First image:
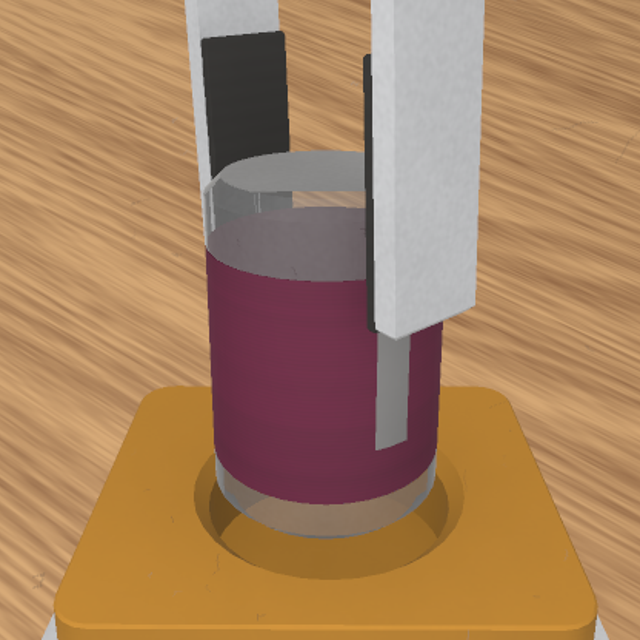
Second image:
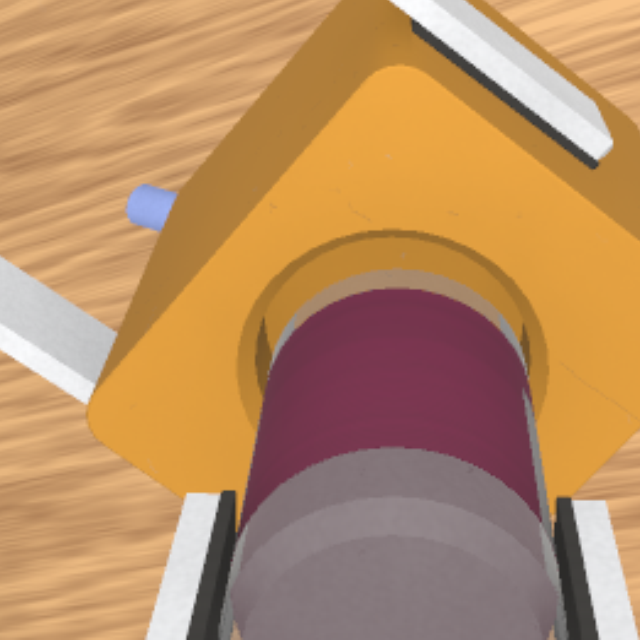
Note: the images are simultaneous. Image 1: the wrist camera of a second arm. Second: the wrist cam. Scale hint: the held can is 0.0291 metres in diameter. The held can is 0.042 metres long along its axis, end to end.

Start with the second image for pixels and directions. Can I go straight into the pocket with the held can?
Yes. It's lined up and straight, so slide it straight in.
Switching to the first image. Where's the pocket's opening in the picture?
[328, 483]
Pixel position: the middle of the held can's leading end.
[325, 476]
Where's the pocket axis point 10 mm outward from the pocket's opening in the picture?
[328, 416]
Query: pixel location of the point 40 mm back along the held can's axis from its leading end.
[325, 186]
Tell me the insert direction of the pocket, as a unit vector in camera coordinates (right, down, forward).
[0.00, 0.96, 0.29]
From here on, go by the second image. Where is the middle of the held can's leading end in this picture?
[398, 375]
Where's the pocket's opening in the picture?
[392, 372]
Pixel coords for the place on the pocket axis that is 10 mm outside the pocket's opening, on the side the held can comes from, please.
[391, 424]
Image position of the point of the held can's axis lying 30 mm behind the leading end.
[394, 563]
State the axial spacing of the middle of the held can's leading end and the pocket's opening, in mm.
0.7 mm
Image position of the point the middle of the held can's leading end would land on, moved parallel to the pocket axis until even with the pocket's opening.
[398, 372]
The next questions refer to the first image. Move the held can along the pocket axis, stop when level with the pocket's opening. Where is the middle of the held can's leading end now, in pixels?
[325, 480]
